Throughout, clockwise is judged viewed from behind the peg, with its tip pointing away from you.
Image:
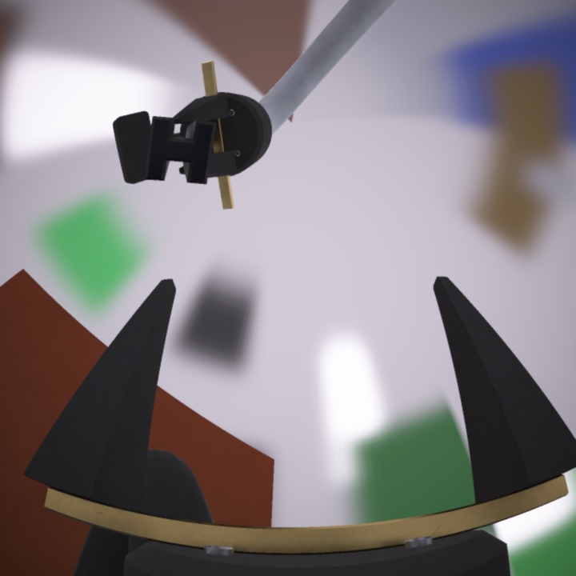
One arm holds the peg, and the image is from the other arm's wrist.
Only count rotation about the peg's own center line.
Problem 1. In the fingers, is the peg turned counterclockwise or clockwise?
counterclockwise

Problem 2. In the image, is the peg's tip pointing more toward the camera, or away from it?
toward

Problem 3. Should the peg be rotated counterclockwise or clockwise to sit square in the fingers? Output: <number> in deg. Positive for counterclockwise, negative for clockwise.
-18
